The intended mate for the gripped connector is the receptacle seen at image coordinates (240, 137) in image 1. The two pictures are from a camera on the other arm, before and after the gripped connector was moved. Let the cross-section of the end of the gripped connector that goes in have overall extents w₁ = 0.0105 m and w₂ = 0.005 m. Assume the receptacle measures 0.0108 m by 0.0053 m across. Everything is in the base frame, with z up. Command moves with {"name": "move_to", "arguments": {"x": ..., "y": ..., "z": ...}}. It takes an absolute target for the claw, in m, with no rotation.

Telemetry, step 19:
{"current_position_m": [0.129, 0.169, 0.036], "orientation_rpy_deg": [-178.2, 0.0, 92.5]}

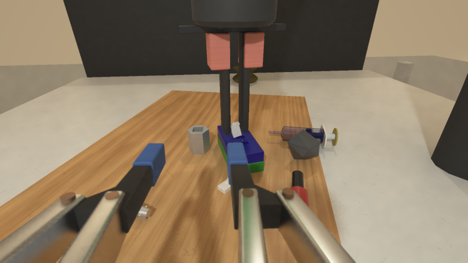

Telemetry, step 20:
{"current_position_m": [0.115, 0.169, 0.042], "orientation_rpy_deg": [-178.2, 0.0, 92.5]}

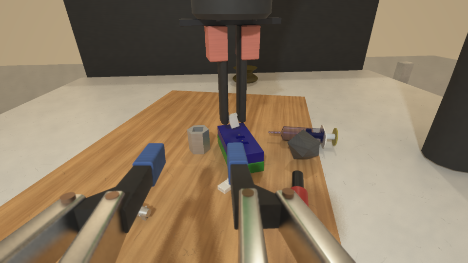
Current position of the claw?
[0.115, 0.169, 0.042]

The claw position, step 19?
[0.129, 0.169, 0.036]

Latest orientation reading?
[-178.2, 0.0, 92.5]
